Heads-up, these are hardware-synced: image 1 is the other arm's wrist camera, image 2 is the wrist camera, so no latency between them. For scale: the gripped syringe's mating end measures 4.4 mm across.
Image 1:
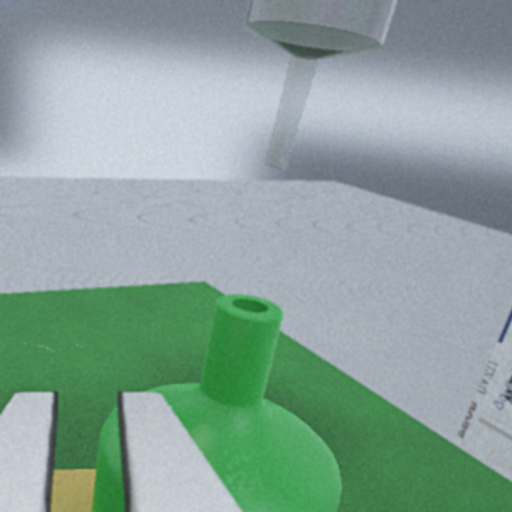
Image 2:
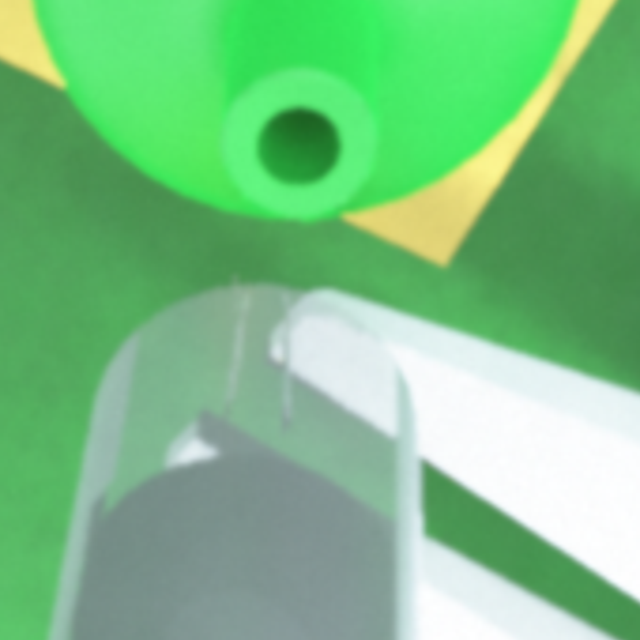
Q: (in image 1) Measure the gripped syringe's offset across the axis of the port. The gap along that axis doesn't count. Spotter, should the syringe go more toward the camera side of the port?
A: Yes
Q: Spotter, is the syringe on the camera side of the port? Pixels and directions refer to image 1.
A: No
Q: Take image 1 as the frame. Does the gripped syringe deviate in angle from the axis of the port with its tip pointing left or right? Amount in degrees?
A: 3° left
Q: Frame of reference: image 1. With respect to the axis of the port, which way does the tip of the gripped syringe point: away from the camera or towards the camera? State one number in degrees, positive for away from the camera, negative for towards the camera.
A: -6
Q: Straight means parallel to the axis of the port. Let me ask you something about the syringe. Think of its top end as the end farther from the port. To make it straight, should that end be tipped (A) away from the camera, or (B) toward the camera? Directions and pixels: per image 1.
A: B
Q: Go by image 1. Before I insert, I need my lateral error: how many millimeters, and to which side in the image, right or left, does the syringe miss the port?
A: 1.1 mm, left
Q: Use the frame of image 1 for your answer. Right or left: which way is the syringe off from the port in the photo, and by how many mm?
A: Left, 1.1 mm
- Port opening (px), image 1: [250, 305]
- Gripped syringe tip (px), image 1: [274, 166]
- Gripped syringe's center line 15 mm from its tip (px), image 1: [301, 71]
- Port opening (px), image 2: [298, 147]
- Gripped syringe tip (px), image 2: [266, 307]
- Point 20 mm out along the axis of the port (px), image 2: [294, 283]
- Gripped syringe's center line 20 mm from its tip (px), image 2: [254, 439]
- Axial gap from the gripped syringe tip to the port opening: 24.6 mm
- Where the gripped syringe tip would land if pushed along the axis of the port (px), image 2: [274, 137]
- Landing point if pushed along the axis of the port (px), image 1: [245, 301]
